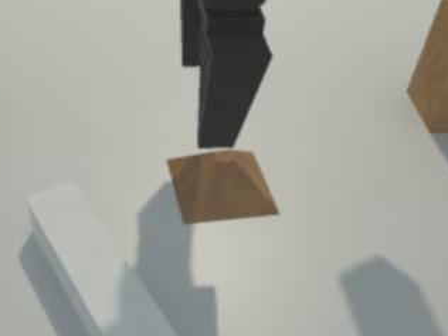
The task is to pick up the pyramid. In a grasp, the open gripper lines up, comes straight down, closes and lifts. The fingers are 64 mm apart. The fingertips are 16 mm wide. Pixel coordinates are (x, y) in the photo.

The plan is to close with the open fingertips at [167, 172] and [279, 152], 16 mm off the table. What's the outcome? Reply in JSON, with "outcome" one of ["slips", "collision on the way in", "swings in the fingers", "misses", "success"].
{"outcome": "slips"}
